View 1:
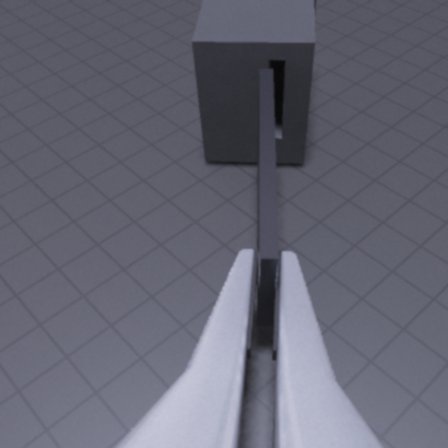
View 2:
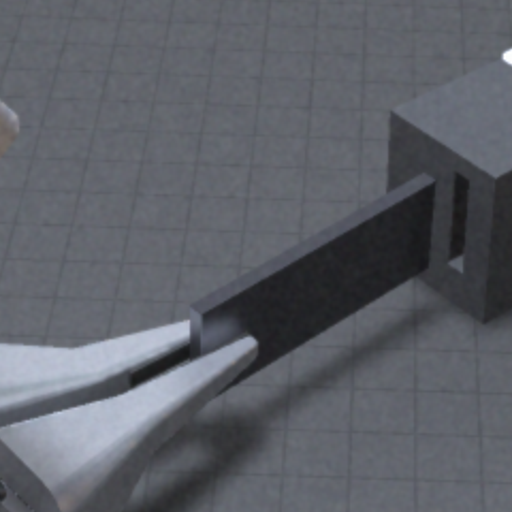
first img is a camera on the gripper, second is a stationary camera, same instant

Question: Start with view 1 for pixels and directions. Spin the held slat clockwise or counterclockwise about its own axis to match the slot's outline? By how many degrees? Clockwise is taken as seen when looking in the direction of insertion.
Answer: 1.4° counterclockwise

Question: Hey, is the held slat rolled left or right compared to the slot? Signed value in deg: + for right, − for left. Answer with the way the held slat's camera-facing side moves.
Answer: 1.4

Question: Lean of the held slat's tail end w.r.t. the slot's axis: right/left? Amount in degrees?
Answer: 3.3° right

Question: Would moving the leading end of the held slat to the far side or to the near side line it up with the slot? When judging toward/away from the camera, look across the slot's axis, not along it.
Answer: Far side

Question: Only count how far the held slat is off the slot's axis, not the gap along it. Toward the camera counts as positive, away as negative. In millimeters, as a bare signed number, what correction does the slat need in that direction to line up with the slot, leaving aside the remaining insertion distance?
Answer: -1.8

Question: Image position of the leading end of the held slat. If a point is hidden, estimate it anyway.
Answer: [264, 108]

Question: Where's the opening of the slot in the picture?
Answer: [275, 101]

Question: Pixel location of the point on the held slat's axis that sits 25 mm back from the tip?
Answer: [265, 161]

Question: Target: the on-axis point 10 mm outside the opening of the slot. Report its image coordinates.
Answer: [274, 120]

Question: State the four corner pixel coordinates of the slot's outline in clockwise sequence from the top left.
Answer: [269, 60], [285, 60], [281, 137], [267, 137]

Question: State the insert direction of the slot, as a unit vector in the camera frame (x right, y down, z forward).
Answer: [0.08, -0.81, 0.59]

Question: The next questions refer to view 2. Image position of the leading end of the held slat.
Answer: [426, 220]

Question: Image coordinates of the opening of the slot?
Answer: [458, 222]

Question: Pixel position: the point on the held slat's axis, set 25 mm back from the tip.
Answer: [350, 265]

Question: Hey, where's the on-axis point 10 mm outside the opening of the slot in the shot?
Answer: [427, 238]

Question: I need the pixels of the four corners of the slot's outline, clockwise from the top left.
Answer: [454, 171], [468, 180], [461, 271], [448, 262]

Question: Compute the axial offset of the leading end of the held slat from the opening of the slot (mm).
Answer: 7.2

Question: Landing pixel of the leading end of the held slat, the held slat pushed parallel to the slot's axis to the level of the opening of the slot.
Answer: [449, 209]

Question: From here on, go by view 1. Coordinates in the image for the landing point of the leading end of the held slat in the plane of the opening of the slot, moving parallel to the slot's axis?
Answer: [265, 95]

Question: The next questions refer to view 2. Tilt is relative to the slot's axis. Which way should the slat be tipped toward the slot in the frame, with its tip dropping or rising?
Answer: dropping

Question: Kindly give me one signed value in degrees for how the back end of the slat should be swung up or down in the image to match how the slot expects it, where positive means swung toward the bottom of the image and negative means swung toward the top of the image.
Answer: -2.6°
